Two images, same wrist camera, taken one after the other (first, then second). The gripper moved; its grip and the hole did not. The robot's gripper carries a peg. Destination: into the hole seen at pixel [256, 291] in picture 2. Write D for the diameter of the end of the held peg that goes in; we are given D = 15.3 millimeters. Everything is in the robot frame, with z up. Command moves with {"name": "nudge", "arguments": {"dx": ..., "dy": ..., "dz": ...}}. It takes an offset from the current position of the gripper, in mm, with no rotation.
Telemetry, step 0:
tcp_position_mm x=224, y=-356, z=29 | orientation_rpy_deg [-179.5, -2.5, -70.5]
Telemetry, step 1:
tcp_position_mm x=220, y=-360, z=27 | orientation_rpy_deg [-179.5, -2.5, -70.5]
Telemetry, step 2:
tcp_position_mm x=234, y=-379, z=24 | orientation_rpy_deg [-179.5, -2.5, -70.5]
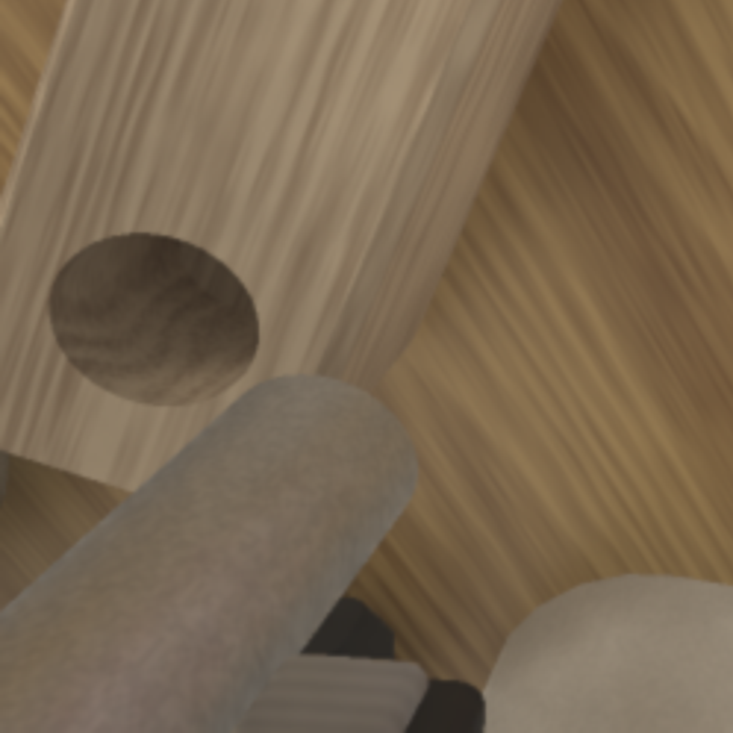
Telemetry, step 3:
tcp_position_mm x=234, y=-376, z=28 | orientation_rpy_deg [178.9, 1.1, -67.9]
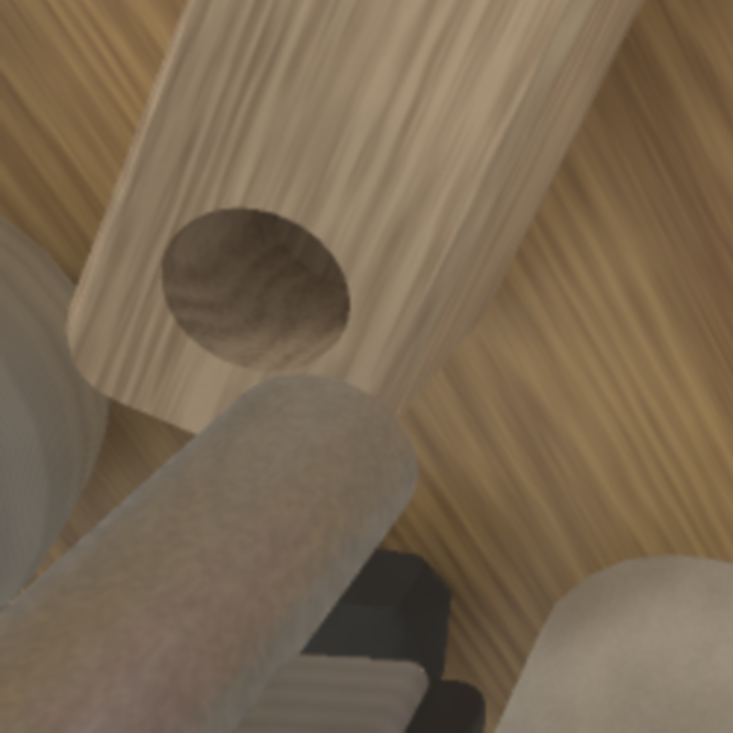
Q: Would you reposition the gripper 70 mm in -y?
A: {"name": "nudge", "arguments": {"dx": 0, "dy": -70, "dz": 0}}

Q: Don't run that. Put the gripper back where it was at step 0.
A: {"name": "nudge", "arguments": {"dx": -10, "dy": 20, "dz": 1}}

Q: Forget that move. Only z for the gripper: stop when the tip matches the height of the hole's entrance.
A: {"name": "nudge", "arguments": {"dx": 0, "dy": 0, "dz": -13}}
